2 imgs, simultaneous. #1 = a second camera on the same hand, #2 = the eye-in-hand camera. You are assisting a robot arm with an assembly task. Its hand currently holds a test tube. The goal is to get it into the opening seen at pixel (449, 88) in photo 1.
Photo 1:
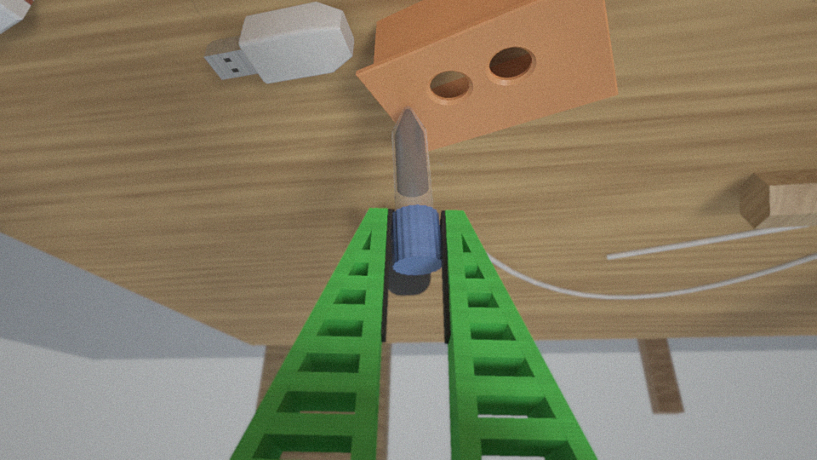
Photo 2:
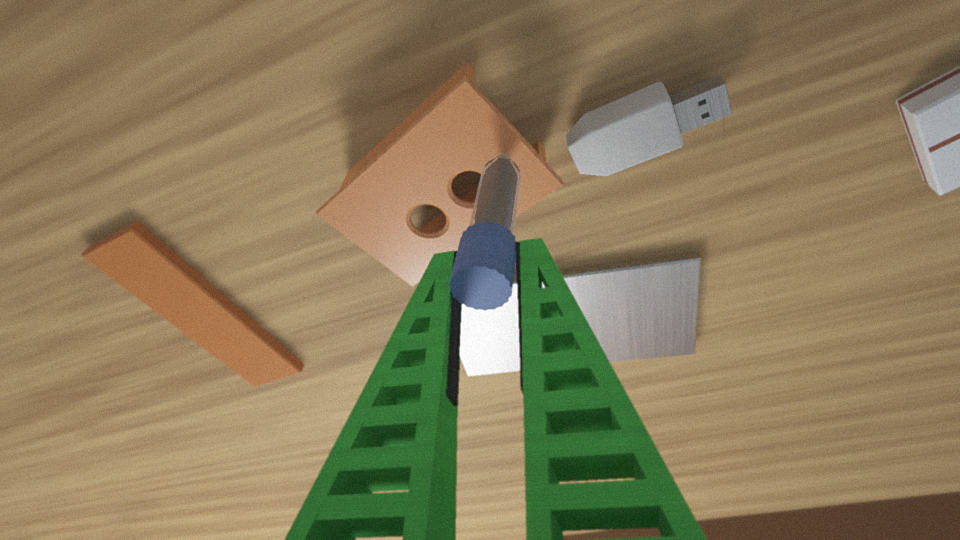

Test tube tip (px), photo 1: (407, 109)
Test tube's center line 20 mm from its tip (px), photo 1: (411, 173)
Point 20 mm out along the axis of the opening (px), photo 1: (451, 155)
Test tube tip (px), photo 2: (504, 156)
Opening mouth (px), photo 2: (470, 189)
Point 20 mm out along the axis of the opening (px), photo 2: (463, 240)
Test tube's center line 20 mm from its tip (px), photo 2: (495, 207)
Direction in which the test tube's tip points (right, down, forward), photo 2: [0.13, -0.68, 0.72]
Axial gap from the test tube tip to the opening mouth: 0.2 mm
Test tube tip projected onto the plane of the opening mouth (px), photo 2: (504, 156)
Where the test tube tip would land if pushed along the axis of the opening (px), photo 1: (407, 108)
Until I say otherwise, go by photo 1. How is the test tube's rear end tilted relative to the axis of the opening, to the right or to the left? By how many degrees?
4° right
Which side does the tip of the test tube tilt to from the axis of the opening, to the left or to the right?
Left
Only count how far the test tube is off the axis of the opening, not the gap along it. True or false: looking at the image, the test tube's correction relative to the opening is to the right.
True
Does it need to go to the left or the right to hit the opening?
right
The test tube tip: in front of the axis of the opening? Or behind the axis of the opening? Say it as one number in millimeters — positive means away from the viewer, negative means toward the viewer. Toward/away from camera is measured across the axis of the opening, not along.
6.7
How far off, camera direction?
6.7 mm too far from the camera.
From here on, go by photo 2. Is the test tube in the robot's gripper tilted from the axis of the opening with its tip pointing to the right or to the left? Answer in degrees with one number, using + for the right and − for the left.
4
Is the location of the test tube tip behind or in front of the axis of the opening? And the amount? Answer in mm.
10.1 mm in front
